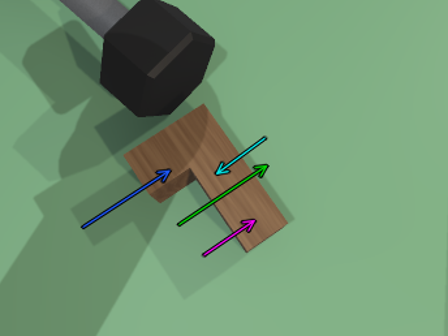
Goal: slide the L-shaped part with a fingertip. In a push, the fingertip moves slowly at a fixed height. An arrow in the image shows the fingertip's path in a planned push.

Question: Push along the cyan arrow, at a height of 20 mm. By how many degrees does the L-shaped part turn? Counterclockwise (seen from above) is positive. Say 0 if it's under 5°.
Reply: 0
